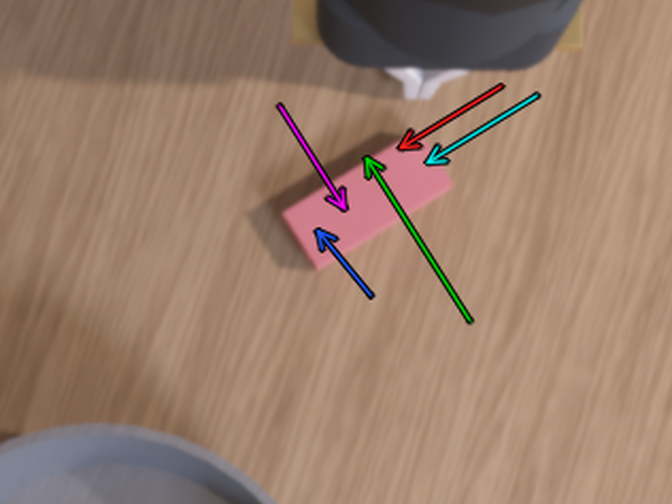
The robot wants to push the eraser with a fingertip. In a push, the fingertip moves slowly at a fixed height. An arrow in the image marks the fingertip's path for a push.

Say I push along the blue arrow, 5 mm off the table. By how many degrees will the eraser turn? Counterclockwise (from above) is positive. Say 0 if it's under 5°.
-34
